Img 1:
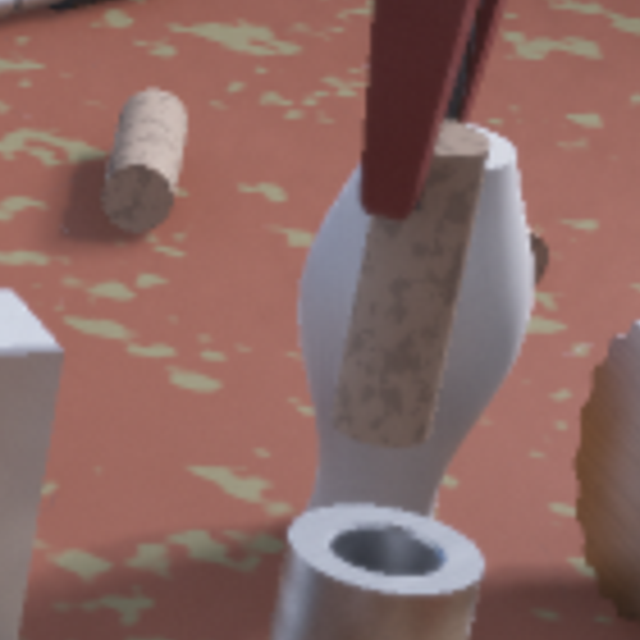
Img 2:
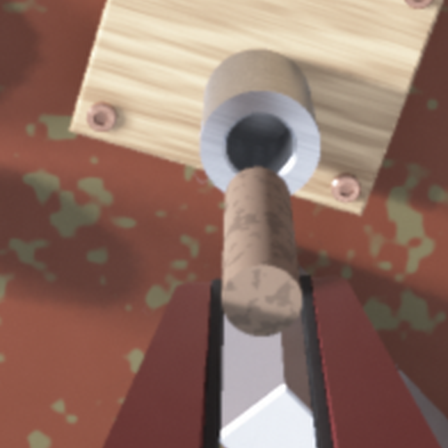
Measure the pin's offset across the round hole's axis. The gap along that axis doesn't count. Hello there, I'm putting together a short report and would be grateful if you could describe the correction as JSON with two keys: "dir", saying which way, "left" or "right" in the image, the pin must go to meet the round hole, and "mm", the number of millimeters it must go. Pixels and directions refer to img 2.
{"dir": "right", "mm": 0.8}
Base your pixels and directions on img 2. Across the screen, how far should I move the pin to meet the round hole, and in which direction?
0.8 mm to the right
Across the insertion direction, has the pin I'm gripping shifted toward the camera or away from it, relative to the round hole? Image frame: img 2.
It has shifted away from the camera.
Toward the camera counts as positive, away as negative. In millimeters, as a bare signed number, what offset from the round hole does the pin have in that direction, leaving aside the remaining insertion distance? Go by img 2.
-3.4
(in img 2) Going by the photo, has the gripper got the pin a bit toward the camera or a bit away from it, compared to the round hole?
A bit away from the camera, 3.4 mm.
